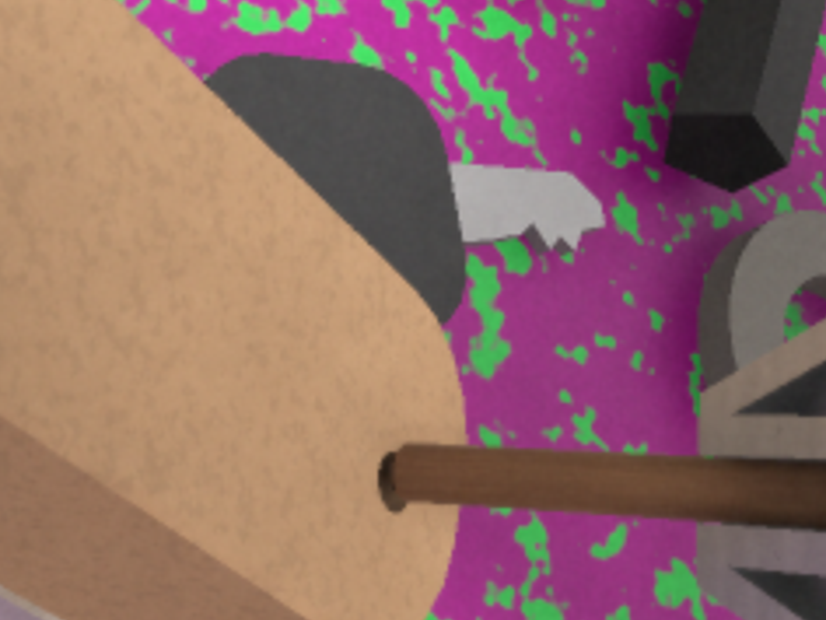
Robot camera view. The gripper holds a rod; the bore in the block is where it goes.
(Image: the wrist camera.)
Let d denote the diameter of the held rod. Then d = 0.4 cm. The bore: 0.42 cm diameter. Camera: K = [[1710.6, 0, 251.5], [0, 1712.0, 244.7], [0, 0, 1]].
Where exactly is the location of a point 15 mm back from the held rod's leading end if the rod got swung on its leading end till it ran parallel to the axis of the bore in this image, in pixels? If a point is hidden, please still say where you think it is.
(601, 458)
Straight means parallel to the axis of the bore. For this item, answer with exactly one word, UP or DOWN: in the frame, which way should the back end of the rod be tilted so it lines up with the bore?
UP
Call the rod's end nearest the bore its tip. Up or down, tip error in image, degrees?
Up 6.2°
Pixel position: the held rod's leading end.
(398, 471)
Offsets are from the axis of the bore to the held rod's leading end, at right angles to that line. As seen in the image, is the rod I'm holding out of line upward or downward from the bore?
upward
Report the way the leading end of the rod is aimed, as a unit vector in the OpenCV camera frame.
[-0.84, 0.02, 0.54]
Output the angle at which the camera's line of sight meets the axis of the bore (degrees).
58.3
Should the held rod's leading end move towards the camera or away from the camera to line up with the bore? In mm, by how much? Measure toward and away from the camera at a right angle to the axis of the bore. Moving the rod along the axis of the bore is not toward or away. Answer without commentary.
0 mm
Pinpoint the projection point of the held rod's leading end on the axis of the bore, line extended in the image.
(398, 481)
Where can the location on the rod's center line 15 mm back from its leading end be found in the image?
(608, 483)
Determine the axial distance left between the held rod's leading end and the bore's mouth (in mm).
0
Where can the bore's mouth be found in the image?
(394, 482)
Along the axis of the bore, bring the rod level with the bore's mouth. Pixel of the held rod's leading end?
(394, 471)
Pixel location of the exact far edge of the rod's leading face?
(407, 470)
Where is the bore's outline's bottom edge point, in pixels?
(396, 513)
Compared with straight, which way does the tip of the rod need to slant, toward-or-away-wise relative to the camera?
Away from the camera
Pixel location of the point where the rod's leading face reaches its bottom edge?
(398, 491)
